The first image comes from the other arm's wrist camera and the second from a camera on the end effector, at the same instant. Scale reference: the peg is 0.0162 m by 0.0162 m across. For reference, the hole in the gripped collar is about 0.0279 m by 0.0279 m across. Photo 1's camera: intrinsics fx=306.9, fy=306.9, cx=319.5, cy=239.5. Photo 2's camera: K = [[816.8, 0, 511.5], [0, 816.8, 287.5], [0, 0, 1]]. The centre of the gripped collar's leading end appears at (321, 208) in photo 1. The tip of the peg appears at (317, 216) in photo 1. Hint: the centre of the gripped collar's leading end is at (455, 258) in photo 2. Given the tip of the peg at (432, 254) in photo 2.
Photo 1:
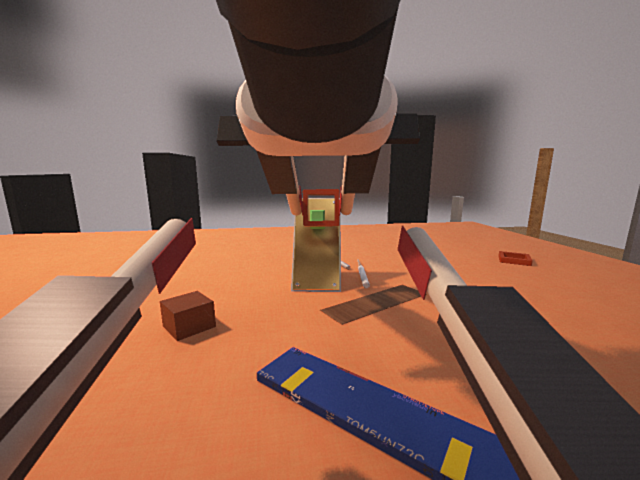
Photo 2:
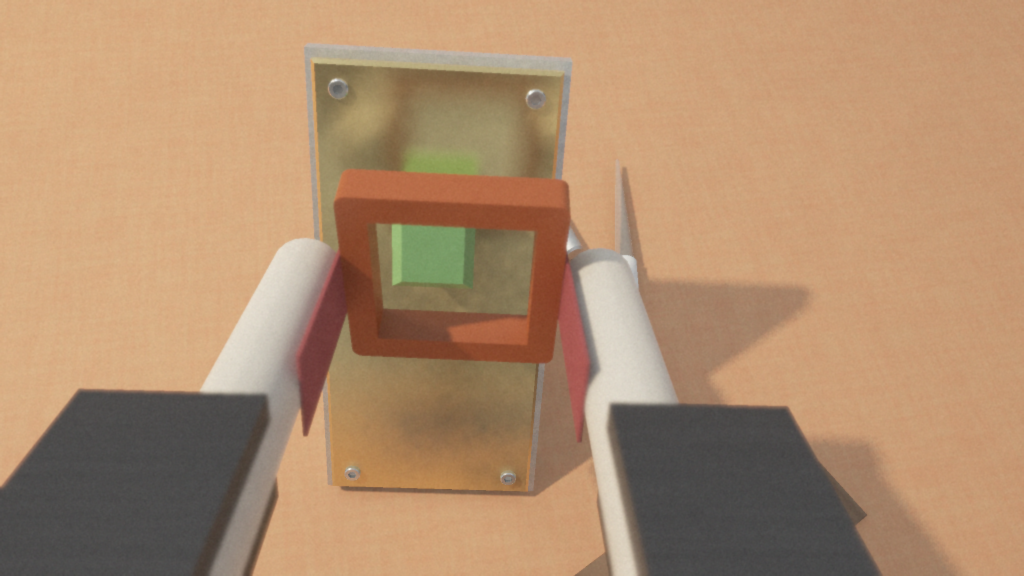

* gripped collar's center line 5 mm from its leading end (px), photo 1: (321, 207)
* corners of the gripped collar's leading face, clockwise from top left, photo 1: (303, 191), (339, 190), (339, 226), (303, 226)
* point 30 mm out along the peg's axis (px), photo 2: (421, 332)
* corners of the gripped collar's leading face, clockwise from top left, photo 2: (340, 167), (570, 178), (551, 334), (358, 325)
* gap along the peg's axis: 10 mm
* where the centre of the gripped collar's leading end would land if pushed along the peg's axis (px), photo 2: (457, 236)
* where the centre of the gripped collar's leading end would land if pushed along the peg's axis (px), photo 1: (321, 212)

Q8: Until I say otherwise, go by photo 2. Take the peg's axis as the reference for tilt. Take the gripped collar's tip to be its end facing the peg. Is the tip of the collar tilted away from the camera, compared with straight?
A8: No

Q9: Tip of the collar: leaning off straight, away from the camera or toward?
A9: Toward

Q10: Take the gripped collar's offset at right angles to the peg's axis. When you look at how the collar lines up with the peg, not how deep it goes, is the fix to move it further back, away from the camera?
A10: Yes

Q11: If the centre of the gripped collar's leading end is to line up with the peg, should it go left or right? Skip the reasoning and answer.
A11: left

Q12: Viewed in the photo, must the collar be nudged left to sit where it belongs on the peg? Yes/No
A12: Yes

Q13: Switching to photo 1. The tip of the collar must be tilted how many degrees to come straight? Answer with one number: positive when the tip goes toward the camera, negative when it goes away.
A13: +16.9°

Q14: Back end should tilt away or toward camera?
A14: away

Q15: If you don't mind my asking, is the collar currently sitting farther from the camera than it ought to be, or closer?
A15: farther
